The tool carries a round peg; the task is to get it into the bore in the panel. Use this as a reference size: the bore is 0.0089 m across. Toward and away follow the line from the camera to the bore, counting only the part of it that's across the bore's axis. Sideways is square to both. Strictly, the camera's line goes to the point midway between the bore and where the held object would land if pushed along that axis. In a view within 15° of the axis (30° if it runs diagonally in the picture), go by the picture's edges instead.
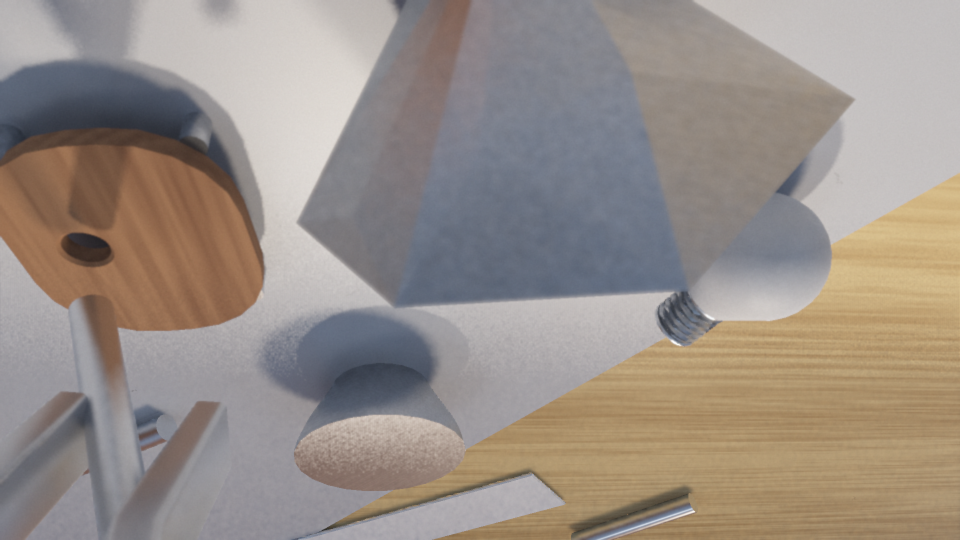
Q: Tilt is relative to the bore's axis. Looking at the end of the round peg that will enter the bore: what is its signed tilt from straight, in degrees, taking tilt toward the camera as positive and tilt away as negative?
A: -16.2°

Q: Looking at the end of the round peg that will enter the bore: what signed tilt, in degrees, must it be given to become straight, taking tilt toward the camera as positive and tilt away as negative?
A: 16.2°

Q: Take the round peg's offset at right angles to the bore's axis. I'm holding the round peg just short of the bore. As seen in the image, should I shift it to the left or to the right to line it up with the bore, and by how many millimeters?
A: To the left, 3.8 mm

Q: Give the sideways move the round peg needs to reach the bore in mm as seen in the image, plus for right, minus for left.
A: -3.8 mm

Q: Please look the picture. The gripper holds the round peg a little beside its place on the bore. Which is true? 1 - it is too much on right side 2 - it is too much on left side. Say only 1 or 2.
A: 1

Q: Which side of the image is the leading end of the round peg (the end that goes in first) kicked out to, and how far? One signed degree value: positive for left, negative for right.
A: 14.7°
